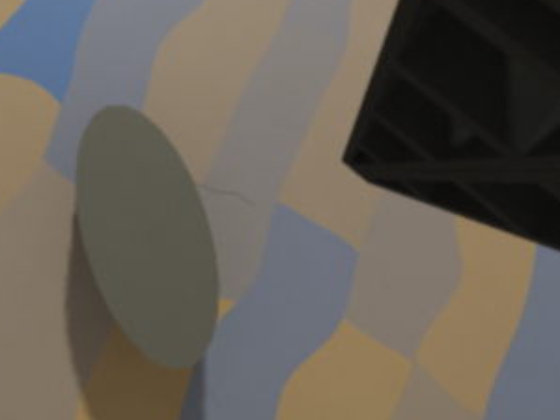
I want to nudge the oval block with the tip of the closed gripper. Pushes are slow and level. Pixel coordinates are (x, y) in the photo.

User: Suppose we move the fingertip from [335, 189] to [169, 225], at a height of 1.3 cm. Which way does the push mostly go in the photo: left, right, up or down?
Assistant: left

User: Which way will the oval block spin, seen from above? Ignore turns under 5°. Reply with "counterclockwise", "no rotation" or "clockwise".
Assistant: no rotation
